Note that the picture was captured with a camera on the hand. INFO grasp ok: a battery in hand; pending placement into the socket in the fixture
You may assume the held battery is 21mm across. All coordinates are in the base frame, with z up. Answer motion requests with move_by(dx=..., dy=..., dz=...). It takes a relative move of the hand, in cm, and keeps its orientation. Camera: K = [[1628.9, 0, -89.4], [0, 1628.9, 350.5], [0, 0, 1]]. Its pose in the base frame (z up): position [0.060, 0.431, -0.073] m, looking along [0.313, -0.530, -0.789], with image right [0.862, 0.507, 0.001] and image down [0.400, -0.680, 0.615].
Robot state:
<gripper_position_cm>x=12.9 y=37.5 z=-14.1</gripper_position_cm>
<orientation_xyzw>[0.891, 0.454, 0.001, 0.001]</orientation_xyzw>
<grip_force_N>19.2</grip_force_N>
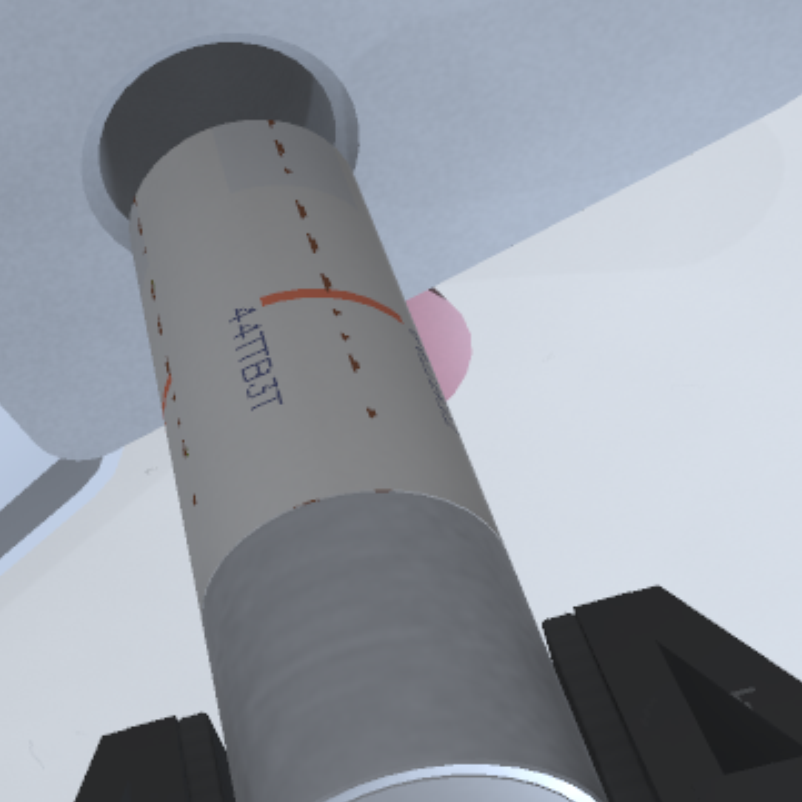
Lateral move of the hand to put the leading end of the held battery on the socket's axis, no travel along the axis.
move_by(dx=-0.1, dy=0.0, dz=0.0)
